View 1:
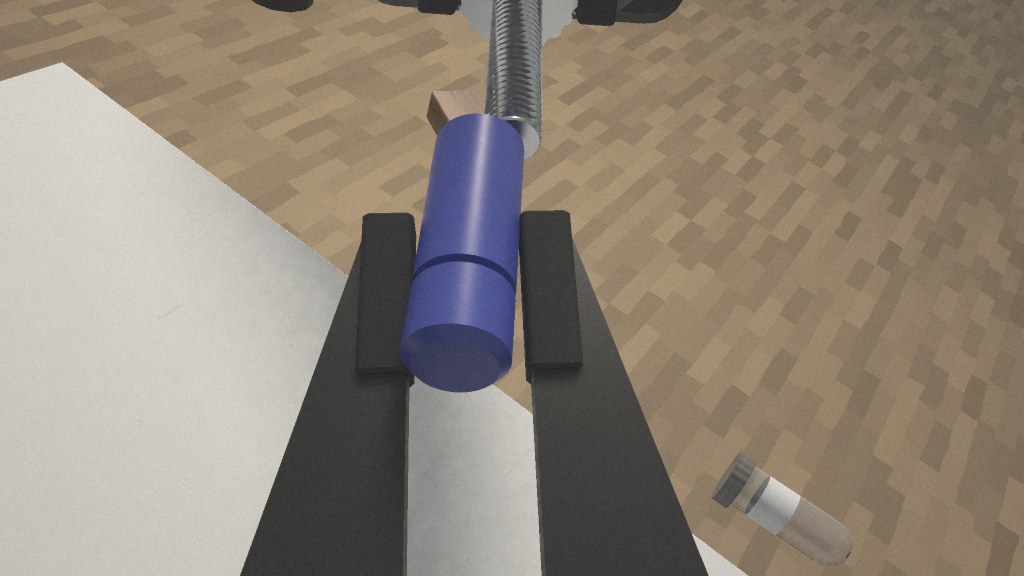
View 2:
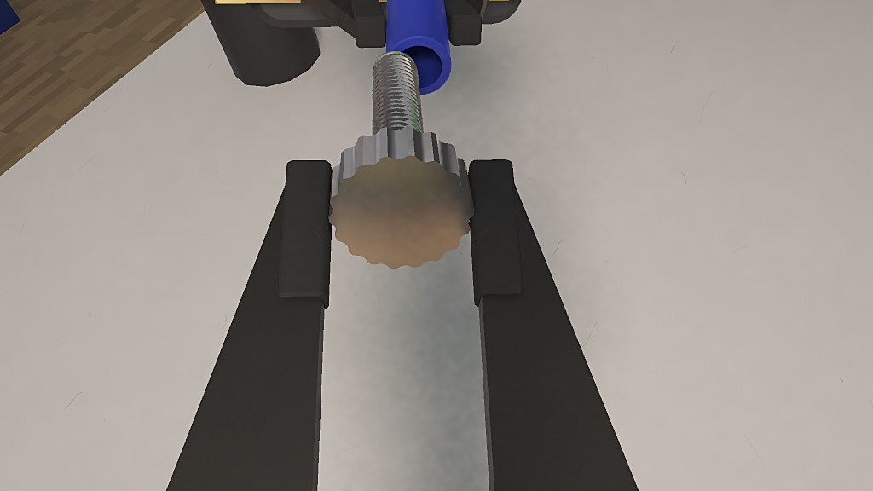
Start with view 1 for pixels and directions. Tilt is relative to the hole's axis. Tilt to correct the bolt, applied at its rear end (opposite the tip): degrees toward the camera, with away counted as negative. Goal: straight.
-1.9°

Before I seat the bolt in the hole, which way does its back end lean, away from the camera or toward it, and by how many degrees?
Toward the camera, by 1.9 degrees.

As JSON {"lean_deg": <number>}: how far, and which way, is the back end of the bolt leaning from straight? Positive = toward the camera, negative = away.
{"lean_deg": 1.9}

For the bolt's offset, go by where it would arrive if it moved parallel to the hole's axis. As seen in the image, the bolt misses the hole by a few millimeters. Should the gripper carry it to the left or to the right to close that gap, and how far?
To the left, 5.2 mm

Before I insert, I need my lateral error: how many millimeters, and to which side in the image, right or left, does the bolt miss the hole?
5.2 mm, right

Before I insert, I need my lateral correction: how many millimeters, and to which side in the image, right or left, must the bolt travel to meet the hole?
5.2 mm, left
